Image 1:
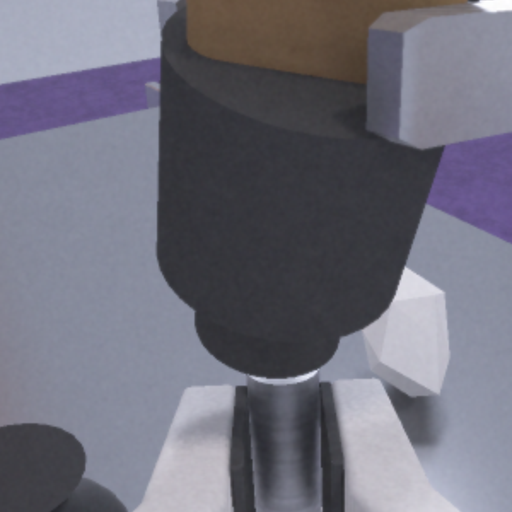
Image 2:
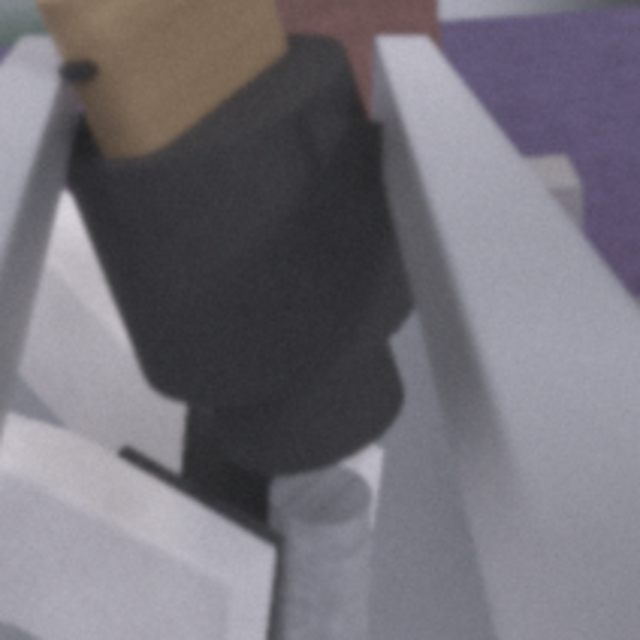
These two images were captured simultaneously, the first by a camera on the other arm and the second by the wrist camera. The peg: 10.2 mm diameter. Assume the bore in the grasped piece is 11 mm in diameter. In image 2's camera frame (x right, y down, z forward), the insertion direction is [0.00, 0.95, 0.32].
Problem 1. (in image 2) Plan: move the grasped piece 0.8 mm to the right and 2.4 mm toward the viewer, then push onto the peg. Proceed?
Not yet. Tilt the grasped piece's back end 18.8° to the right, pivoting on its leading end. Then make that move, and push it straight on.
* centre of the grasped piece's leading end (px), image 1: (268, 326)
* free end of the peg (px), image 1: (282, 364)
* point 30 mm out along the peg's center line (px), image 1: (272, 138)
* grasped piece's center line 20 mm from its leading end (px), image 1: (291, 194)
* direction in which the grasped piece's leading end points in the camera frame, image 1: [-0.19, 0.67, 0.72]
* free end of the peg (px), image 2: (321, 492)
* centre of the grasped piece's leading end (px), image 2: (315, 417)
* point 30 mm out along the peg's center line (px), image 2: (328, 214)
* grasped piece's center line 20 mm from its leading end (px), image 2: (251, 240)
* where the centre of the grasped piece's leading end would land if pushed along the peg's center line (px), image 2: (313, 477)
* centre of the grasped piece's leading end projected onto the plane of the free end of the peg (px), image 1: (270, 372)
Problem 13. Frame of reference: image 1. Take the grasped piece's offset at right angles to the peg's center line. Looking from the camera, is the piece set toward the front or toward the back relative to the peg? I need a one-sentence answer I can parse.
It is set toward the front.
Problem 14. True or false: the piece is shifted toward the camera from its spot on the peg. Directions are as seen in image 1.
True
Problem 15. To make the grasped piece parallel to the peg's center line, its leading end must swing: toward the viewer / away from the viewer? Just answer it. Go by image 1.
toward
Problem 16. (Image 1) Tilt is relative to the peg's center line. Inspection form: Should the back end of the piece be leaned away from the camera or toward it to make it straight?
The back end should be leaned 16.2° away from the camera.
